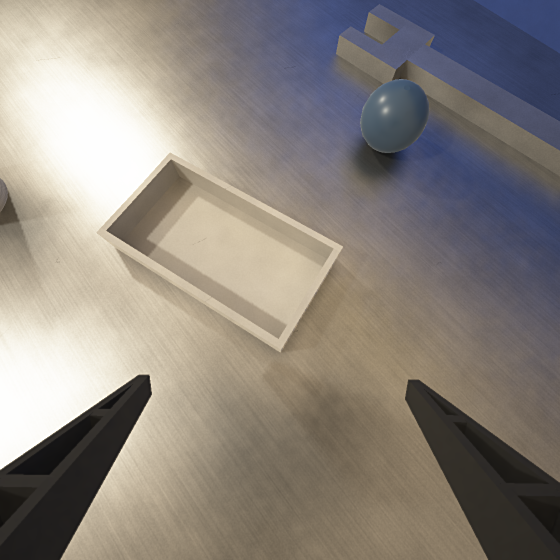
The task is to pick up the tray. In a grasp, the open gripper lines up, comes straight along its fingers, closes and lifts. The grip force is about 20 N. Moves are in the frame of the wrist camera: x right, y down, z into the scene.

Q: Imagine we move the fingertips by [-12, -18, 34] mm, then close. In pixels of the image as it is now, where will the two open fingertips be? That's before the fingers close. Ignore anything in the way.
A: [157, 326] and [355, 330]

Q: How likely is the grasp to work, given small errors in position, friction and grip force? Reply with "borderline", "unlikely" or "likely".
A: unlikely
